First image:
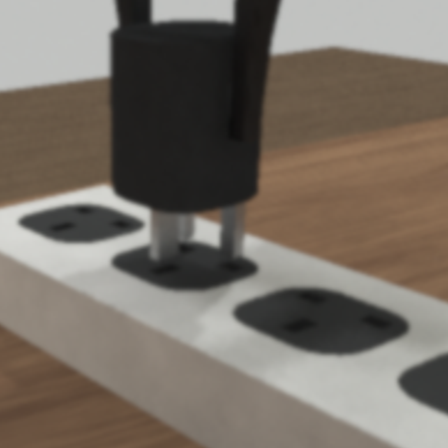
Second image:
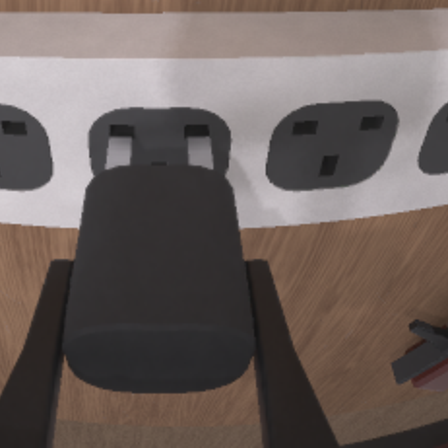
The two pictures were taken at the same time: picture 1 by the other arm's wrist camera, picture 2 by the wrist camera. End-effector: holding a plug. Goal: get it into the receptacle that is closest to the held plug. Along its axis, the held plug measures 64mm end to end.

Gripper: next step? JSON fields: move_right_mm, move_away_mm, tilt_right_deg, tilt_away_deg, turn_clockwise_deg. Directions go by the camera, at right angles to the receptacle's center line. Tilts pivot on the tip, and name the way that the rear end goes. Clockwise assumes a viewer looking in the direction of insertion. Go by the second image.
{"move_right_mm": 0.0, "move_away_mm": -0.2, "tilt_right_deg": 0, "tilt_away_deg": 0, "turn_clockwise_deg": 0}
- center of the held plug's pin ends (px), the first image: [183, 252]
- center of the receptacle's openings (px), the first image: [183, 263]
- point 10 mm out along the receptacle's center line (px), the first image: [184, 232]
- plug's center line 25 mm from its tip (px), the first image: [184, 170]
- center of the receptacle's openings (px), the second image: [159, 155]
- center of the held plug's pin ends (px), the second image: [159, 164]
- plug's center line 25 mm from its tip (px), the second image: [159, 230]
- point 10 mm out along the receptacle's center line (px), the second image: [159, 179]
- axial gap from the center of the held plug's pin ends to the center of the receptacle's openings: 3.7 mm
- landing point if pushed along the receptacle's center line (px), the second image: [159, 156]
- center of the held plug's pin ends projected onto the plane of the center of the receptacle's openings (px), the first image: [183, 264]
